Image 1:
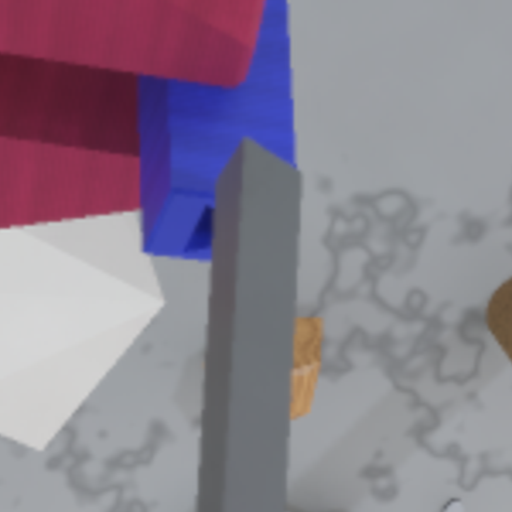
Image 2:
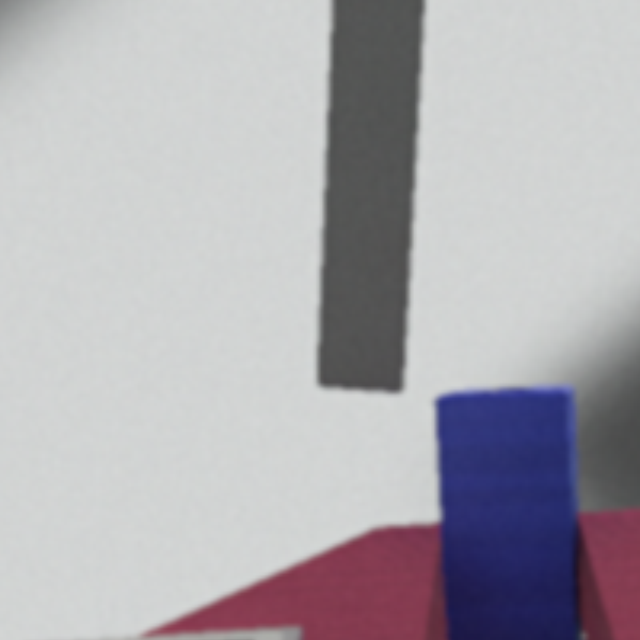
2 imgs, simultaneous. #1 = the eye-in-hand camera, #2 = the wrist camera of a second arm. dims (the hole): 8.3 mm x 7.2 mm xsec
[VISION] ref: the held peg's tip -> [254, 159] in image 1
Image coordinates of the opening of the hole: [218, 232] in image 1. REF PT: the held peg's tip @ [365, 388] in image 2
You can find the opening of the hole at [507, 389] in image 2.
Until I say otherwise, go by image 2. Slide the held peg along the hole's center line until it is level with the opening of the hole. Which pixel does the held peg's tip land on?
[365, 396]

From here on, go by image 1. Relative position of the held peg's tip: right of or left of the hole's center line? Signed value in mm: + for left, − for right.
-3.6

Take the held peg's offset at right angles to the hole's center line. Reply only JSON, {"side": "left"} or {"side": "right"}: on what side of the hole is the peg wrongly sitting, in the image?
{"side": "right"}

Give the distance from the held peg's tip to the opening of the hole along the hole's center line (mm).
0.6

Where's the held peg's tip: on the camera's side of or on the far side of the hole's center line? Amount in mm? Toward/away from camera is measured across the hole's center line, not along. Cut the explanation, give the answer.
12.0 mm to the camera's side

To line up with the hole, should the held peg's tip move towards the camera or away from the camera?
away

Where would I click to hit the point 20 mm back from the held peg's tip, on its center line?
[242, 374]

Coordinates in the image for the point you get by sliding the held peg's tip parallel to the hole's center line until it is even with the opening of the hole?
[254, 153]

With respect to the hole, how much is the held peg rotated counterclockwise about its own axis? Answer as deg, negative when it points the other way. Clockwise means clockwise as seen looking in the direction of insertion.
-1.2

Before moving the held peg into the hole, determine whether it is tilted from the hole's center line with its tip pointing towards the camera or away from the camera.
towards

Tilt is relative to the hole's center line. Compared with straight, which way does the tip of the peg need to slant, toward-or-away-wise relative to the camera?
Away from the camera

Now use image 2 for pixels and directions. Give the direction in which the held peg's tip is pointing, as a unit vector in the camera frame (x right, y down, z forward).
[-0.05, 0.98, 0.21]

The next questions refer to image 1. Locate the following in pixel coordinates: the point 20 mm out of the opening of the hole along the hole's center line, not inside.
[225, 421]

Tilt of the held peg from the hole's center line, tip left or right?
right

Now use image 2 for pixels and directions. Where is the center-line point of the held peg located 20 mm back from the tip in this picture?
[376, 155]
